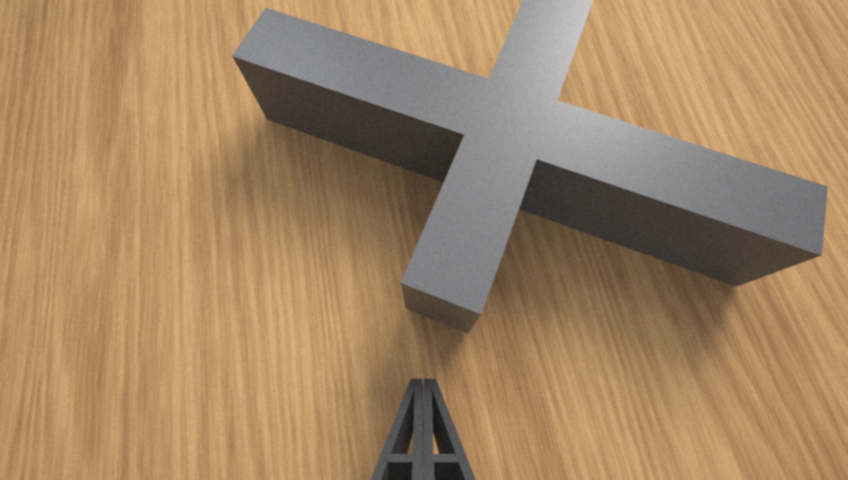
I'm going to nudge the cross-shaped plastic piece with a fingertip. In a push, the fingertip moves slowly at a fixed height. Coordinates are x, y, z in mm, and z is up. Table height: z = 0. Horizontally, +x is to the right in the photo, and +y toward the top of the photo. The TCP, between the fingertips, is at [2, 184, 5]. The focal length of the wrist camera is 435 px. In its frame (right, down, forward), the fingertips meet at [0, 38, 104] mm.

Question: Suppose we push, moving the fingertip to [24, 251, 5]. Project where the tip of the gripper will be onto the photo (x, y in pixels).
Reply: [497, 153]

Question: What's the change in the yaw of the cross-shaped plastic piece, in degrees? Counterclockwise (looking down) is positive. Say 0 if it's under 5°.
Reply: 0
